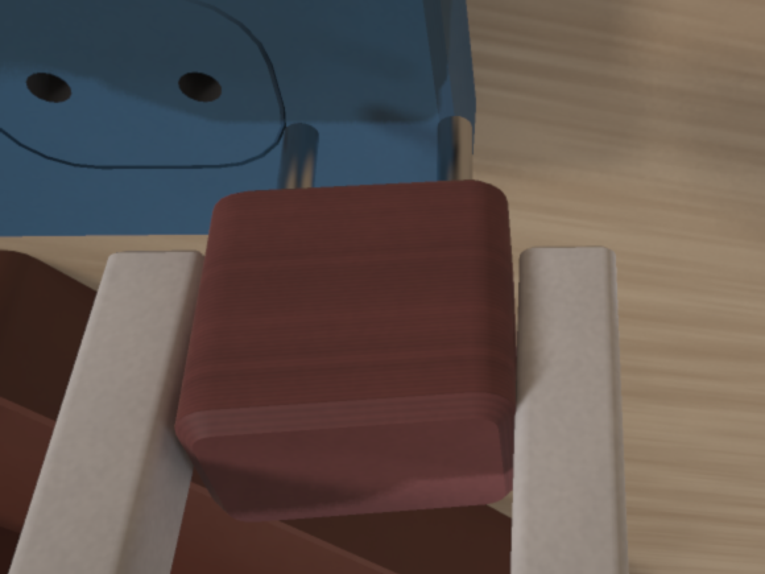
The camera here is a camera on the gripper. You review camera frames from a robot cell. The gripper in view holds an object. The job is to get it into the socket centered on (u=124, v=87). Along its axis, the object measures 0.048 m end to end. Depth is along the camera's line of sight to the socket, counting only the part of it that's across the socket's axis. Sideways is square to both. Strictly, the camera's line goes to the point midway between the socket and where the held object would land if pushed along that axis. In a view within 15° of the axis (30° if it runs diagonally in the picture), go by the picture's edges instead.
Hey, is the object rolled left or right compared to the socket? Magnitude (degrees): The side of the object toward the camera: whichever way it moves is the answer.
0°

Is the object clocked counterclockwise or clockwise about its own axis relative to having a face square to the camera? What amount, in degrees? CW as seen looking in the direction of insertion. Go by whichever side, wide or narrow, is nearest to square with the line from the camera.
Counterclockwise, 10°

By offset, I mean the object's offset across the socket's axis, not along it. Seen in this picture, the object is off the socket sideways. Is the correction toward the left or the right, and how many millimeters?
Toward the left, 30.8 mm

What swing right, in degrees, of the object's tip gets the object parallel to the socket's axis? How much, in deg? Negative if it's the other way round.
3

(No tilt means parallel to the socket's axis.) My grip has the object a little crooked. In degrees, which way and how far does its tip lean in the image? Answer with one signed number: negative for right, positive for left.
3°
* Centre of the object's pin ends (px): (378, 128)
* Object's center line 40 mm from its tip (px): (362, 406)
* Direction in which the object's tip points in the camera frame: [-0.10, -0.77, 0.63]
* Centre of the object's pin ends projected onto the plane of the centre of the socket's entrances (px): (384, 88)
